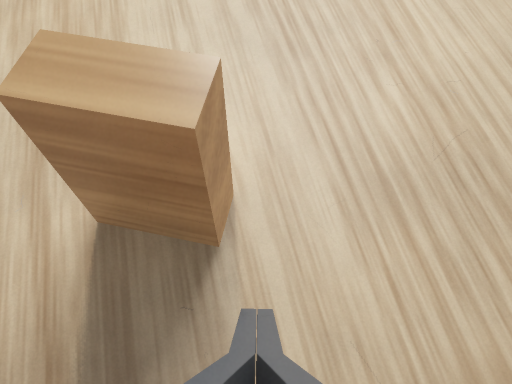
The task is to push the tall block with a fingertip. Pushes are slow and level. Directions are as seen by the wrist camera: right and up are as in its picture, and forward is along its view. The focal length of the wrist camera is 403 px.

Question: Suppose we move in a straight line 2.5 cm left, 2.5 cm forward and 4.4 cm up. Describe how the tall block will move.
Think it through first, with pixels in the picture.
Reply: The push goes from (256, 337) to (188, 190).
In the picture, it goes mostly up.
The center of mass is at (145, 157). Projected to the push's height, it's at (153, 176).
The push's line passes right of the center of mass.
Pushing up, right of the center of mass, turns it counterclockwise.
Answer: It slides, and turns counterclockwise by about 25° (seen from above).
